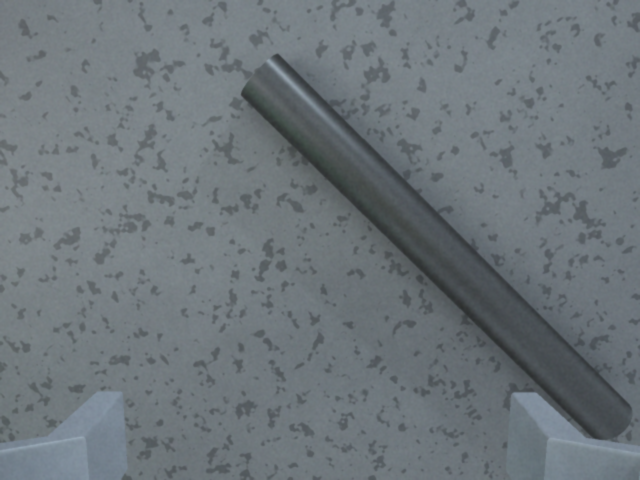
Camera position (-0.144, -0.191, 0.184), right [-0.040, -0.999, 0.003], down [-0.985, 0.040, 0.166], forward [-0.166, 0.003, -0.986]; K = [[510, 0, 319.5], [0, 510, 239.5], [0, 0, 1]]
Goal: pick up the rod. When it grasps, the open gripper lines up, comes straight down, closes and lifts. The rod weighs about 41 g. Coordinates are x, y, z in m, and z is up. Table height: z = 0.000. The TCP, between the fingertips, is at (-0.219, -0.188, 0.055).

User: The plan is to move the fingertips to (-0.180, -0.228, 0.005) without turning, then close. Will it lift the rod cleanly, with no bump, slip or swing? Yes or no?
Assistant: Yes

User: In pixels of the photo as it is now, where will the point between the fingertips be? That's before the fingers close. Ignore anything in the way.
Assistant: (426, 253)

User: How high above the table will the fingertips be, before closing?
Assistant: 0.005 m

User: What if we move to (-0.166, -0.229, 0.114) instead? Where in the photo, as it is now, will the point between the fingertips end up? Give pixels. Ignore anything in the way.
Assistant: (589, 300)

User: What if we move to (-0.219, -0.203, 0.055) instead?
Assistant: (370, 430)
